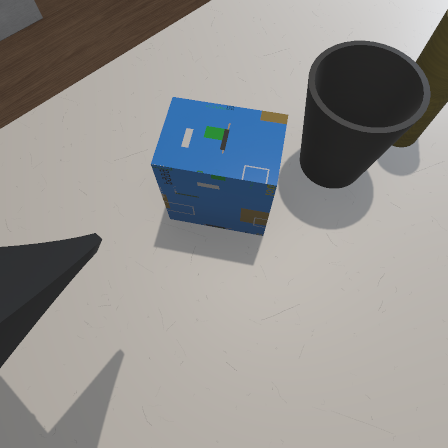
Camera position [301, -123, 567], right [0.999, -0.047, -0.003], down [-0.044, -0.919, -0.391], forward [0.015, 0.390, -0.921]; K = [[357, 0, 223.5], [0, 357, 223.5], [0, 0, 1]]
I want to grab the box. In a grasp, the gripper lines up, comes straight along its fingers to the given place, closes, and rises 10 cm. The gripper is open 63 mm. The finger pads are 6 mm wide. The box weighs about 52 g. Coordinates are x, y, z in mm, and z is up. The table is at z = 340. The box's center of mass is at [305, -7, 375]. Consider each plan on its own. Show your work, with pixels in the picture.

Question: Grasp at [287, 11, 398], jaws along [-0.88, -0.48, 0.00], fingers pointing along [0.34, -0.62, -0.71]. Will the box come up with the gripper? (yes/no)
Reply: Open fingertips: [141, 150] and [236, 104]
Their height above the table: 58 mm
Way in: clear.
The fingers overlap it by 19 mm from their tips.
They meet a corner or a slope.
That's too steep for friction to hold.
Answer: no

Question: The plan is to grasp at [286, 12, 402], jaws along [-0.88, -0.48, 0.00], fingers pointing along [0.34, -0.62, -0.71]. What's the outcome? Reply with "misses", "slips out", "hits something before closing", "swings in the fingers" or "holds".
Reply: Open fingertips: [137, 145] and [234, 98]
Their height above the table: 62 mm
Way in: clear.
The fingers overlap it by 14 mm from their tips.
They meet a corner or a slope.
That's too steep for friction to hold.
Answer: slips out
